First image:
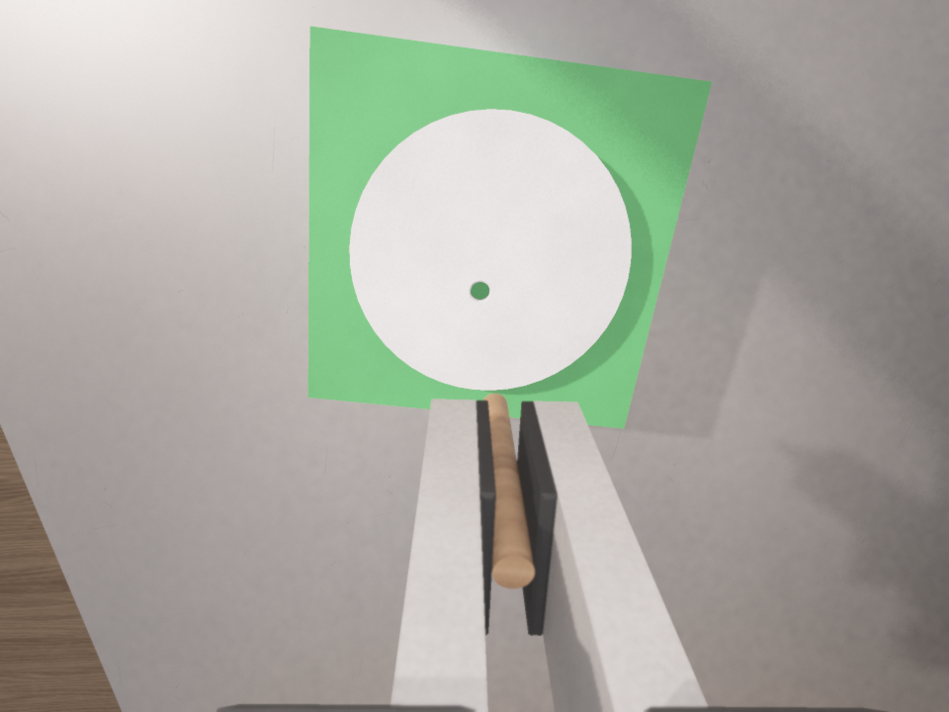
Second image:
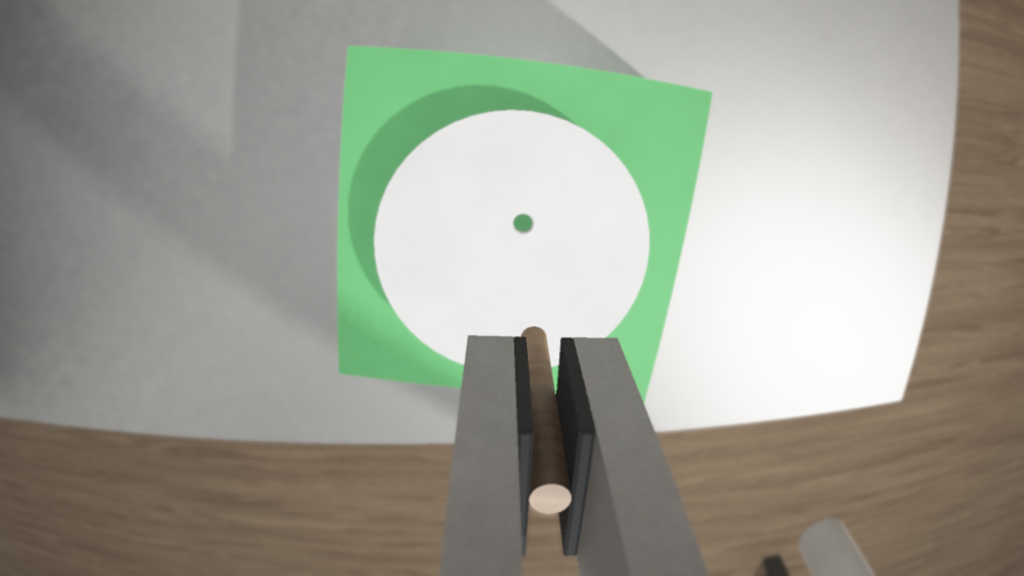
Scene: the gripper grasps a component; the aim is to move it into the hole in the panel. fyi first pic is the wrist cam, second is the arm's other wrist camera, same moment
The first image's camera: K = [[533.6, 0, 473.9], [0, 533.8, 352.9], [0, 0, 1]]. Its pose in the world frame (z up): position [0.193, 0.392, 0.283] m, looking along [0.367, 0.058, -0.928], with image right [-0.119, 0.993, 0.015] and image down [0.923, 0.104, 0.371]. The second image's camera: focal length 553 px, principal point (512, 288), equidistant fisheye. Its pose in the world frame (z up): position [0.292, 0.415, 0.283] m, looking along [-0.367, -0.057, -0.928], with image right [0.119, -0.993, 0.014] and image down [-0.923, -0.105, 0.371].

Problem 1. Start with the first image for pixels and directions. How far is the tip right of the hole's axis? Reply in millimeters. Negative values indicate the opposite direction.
1

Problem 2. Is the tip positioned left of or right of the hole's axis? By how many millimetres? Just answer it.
right, 1 mm

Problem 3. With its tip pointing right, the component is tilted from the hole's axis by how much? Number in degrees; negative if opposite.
0

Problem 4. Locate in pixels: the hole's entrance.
(480, 291)

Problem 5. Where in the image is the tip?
(494, 405)

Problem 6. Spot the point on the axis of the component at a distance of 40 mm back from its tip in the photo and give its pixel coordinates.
(509, 540)

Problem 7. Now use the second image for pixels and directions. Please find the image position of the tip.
(533, 338)

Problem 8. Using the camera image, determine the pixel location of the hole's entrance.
(522, 223)

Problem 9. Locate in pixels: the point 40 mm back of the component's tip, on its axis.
(547, 470)

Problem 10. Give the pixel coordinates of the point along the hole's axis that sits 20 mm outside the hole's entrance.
(524, 240)

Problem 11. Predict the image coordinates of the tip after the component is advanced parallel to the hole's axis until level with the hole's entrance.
(520, 222)

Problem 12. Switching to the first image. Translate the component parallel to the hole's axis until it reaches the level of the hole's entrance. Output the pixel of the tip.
(482, 292)
